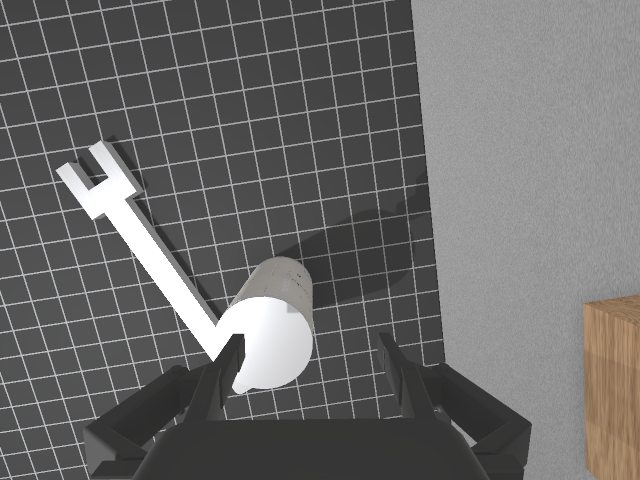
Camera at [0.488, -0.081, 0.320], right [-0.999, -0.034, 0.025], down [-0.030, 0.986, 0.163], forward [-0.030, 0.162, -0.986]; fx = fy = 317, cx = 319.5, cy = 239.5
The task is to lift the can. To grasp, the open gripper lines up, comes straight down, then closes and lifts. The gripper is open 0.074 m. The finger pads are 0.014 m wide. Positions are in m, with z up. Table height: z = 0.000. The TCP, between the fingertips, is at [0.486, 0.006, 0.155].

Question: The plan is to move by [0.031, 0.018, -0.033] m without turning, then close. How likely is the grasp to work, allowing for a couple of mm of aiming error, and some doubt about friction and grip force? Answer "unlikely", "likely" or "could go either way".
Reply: could go either way
